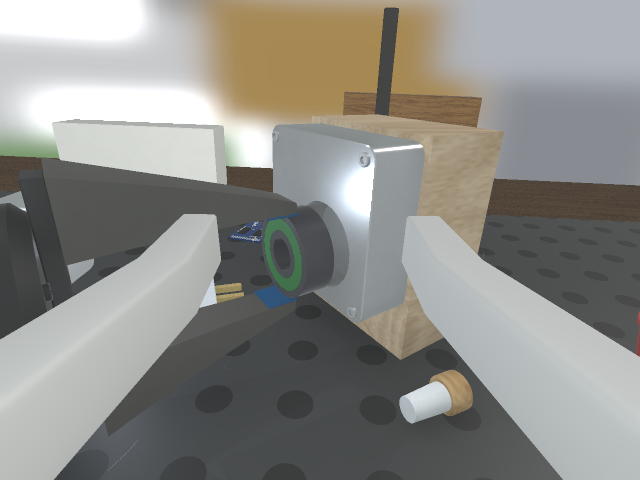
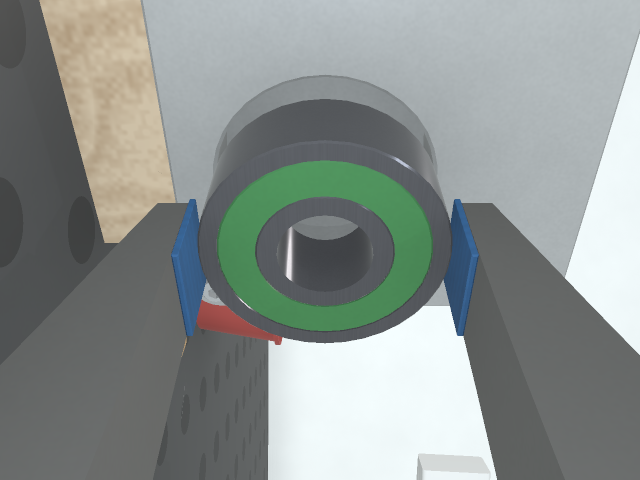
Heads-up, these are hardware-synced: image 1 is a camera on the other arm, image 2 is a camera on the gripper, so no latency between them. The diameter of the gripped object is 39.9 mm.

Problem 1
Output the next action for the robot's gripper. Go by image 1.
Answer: It's lined up and straight, so slide it straight in.
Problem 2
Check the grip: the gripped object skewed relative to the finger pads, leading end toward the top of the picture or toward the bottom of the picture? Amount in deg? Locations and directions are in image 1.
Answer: 0.0°
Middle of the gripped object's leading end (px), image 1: [308, 247]
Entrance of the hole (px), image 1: [321, 244]
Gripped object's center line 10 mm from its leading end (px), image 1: [289, 252]
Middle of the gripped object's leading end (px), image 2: [324, 205]
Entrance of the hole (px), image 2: [325, 182]
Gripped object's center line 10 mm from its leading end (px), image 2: [324, 239]
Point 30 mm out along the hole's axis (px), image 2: [324, 289]
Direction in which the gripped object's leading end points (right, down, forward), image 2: [0.00, -0.59, 0.81]
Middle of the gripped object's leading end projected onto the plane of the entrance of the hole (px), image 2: [325, 182]
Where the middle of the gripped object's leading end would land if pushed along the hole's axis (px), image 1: [321, 244]
